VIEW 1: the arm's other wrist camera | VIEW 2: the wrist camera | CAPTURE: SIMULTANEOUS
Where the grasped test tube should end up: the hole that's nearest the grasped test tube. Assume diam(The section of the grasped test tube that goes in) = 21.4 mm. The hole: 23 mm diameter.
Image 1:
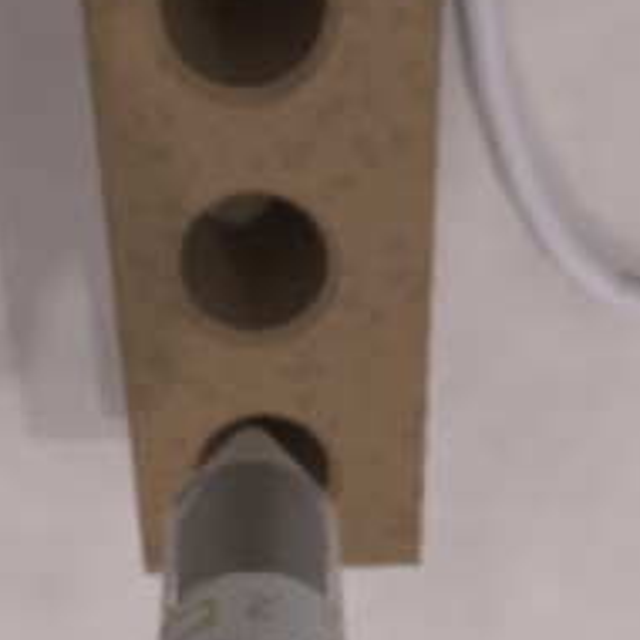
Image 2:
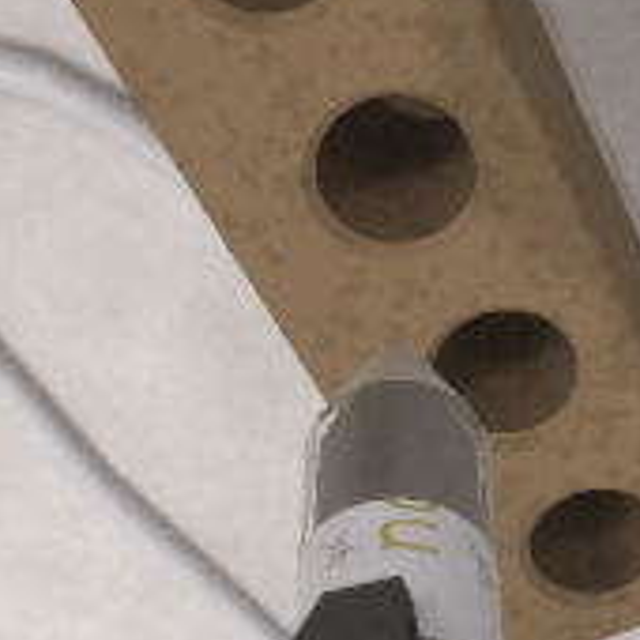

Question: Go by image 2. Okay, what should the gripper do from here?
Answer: It's lined up and straight, so push it straight in.
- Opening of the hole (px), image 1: [253, 270]
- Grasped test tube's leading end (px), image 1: [251, 445]
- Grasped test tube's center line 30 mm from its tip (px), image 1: [251, 588]
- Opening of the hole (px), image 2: [395, 178]
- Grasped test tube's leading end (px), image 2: [397, 362]
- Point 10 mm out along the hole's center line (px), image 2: [395, 213]
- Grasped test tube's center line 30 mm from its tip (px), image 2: [397, 516]
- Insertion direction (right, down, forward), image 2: [-0.01, -0.71, 0.71]
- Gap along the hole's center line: 47.0 mm
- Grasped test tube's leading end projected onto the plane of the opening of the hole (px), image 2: [397, 175]
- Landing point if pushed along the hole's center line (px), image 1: [251, 271]
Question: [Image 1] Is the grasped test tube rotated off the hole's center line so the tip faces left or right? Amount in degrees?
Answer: Left, 0.1°
